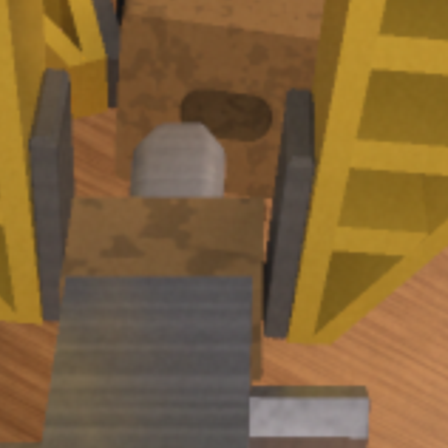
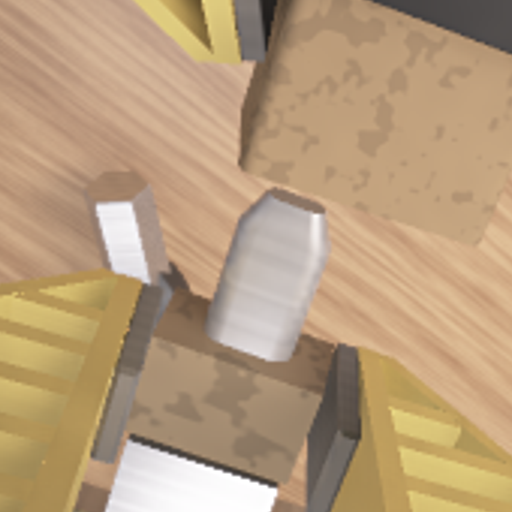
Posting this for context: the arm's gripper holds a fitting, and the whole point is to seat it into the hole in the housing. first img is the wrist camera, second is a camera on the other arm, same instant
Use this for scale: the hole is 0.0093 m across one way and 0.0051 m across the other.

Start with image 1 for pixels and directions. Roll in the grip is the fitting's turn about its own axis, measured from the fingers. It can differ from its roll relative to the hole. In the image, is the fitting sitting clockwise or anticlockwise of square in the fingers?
anticlockwise

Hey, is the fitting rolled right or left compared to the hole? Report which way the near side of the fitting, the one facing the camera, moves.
left

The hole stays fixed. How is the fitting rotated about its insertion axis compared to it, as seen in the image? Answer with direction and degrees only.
counterclockwise 9 degrees

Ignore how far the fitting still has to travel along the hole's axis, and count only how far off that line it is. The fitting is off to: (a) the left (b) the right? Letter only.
a

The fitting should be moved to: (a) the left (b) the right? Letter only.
b

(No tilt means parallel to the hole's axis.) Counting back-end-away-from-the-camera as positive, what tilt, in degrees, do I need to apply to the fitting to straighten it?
-2 degrees

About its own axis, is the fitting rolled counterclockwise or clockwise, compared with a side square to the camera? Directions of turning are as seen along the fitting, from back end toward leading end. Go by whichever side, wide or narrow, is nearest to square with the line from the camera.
counterclockwise

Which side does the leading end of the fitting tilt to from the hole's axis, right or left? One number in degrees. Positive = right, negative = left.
0

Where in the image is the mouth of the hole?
(225,115)

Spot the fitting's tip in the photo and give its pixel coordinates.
(181,136)

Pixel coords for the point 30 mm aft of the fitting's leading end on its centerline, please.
(162,365)

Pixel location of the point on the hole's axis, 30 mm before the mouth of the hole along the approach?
(215,325)

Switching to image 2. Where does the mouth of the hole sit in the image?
(357,174)

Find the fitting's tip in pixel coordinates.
(297,200)

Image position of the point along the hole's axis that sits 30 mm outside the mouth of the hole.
(259,439)

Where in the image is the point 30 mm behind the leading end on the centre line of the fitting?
(207,454)

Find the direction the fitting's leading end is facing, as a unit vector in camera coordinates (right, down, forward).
[0.38, -0.78, -0.49]

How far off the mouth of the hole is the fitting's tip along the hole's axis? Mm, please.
4.2 mm

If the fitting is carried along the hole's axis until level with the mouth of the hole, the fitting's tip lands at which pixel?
(311,159)

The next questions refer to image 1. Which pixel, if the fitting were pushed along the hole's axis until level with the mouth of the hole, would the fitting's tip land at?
(183,110)

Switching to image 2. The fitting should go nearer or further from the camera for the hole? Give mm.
Further, 0.7 mm.

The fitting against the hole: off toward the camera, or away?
toward the camera
